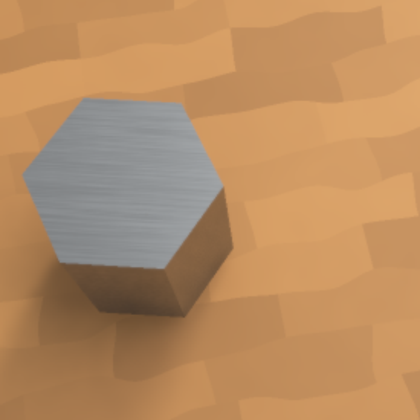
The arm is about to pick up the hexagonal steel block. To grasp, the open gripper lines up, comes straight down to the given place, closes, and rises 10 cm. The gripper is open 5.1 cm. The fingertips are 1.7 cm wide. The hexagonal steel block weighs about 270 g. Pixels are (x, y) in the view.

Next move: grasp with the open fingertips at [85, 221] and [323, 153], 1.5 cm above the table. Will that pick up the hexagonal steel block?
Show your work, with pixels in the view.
Way in: a finger hits the hexagonal steel block at [49, 142].
Answer: No
